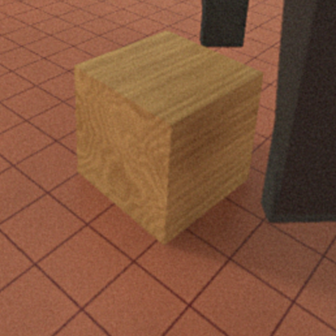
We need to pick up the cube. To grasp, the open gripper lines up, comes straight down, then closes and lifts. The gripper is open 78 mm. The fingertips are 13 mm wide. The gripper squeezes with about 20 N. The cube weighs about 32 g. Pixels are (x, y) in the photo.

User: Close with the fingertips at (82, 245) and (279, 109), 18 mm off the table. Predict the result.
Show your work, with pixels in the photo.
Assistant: Way in: clear.
The fingers overlap it by 19 mm from their tips.
Width at the pads: 37 mm
Once gripped, the pads press on it head-on.
Weight: about 32 g
Center of mass: (165, 124), 17 mm horizontally from the middle of where it's gripped
The pads can hold that.
Answer: It's held firmly, and lifts cleanly.
